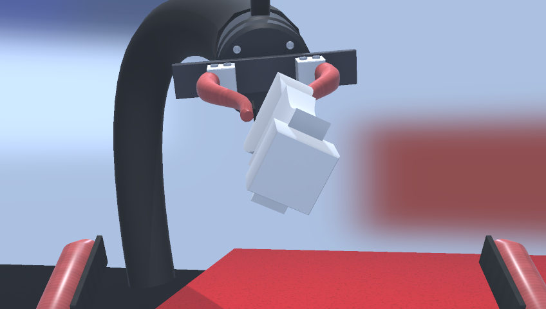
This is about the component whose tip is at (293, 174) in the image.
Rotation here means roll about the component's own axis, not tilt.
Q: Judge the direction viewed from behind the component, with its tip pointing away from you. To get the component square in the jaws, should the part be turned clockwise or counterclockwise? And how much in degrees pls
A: clockwise, 29°
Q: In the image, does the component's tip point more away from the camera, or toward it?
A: toward
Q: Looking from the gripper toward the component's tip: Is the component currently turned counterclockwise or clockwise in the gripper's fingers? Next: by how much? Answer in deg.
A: counterclockwise, 29°
